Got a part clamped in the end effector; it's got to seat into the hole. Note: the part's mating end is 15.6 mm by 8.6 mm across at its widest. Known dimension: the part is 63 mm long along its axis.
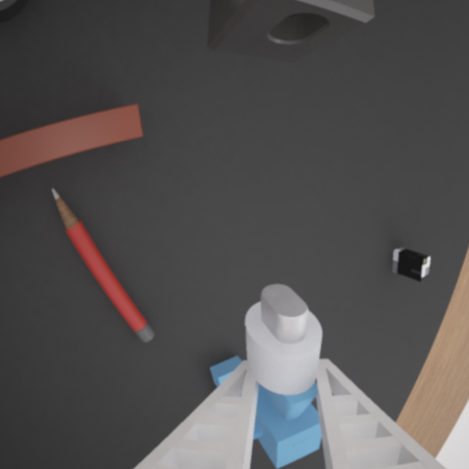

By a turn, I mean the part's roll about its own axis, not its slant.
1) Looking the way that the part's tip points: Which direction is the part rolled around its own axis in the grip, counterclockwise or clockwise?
clockwise

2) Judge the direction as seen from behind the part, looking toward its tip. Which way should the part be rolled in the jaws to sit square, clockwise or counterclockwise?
counterclockwise

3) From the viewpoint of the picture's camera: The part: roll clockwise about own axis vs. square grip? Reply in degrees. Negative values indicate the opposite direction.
-29

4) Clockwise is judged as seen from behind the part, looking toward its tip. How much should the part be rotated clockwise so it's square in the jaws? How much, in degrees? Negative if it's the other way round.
-29
